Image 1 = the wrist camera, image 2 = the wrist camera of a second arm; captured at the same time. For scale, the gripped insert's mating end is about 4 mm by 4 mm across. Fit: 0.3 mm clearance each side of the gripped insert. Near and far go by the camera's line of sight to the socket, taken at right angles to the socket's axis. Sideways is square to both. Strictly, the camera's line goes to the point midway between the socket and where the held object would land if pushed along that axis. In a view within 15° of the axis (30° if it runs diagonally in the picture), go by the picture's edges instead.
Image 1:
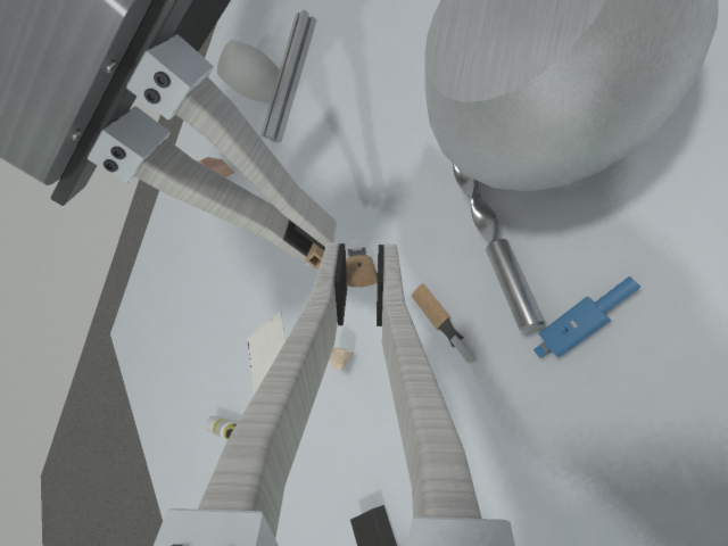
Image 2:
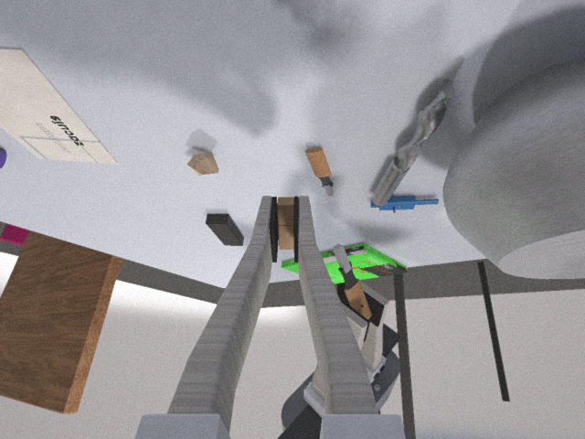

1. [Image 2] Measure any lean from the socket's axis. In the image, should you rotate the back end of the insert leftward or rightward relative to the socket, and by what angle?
Leftward, 20°

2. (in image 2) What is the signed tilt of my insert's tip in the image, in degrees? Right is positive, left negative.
-20°

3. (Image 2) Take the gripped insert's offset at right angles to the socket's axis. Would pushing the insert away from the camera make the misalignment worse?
Yes

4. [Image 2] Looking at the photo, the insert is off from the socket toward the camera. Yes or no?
No

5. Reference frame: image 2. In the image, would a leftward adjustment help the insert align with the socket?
Yes

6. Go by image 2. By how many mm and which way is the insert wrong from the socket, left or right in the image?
24.6 mm right

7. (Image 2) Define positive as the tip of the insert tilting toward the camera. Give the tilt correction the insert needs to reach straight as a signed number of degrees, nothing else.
3

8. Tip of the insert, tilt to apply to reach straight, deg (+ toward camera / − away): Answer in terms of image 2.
3°

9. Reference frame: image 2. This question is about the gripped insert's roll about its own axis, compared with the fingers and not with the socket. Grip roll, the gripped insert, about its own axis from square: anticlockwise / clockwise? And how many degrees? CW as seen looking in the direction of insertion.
Hard to tell from this view: probably between 6° clockwise and 27° anticlockwise. A closer look or another angle would help.
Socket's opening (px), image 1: (315, 261)
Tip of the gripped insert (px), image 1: (355, 244)
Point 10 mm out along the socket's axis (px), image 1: (310, 272)
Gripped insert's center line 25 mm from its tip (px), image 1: (358, 259)
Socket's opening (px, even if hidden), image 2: (287, 245)
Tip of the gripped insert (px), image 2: (337, 246)
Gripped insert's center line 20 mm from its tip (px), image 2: (348, 276)
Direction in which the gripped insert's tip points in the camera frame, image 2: [-0.35, -0.82, -0.44]
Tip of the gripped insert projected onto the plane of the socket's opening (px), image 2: (338, 238)
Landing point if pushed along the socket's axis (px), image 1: (357, 239)

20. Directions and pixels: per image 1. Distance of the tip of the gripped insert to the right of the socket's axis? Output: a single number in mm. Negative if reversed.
15.1
